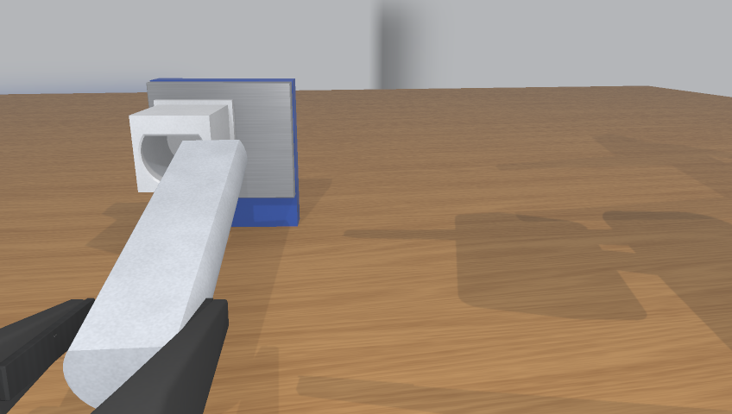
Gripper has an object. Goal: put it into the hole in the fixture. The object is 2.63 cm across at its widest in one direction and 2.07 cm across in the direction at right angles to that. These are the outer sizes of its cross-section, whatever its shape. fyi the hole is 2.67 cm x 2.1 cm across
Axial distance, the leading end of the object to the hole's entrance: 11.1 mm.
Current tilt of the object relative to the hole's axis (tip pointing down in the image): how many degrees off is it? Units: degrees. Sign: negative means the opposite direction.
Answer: -12

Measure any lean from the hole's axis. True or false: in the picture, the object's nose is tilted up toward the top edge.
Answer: True

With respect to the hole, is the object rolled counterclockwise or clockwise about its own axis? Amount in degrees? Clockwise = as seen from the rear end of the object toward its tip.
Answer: 0°

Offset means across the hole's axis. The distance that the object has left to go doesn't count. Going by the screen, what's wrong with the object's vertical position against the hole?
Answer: It's high

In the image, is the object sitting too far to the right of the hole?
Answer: Yes

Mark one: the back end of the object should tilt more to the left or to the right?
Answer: left

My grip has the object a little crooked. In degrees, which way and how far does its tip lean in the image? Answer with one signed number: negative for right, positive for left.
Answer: 3°

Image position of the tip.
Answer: x=213, y=157

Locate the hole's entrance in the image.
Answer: x=172, y=154

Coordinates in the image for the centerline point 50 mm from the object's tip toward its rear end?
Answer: x=188, y=222

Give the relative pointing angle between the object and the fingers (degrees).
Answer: 18°

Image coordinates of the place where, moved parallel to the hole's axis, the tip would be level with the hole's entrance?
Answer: x=219, y=152

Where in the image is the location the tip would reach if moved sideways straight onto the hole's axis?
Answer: x=164, y=160

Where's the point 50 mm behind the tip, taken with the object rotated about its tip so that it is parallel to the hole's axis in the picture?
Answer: x=175, y=192

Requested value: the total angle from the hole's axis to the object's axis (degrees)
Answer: 12°
